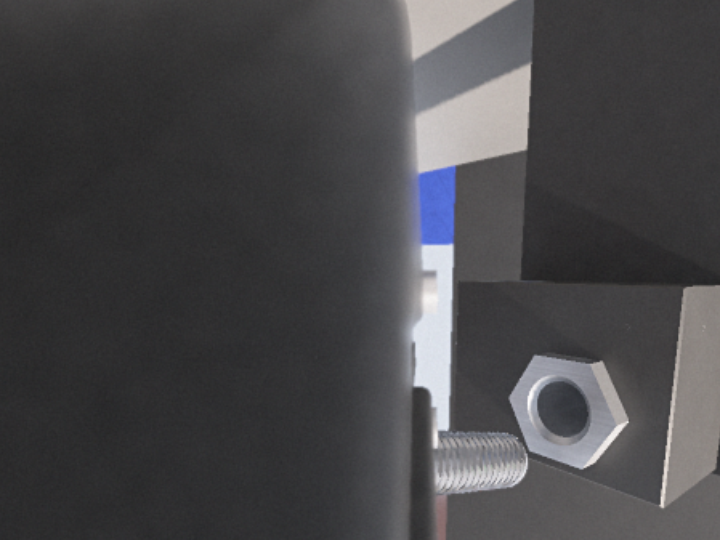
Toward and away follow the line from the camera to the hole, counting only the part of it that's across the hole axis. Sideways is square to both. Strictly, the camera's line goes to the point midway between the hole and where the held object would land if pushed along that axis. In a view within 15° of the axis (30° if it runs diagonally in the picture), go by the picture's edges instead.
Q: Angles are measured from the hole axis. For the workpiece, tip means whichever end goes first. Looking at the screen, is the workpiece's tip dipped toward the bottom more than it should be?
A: Yes
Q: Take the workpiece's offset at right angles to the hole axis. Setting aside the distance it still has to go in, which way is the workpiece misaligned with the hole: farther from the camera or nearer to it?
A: Farther
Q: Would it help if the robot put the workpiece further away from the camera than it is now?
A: No
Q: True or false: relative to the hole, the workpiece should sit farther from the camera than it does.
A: False
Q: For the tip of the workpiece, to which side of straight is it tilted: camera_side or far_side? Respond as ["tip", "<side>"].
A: ["tip", "far_side"]
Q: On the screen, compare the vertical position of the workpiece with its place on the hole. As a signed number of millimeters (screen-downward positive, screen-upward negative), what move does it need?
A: -8.0 mm
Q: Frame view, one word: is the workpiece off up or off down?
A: down
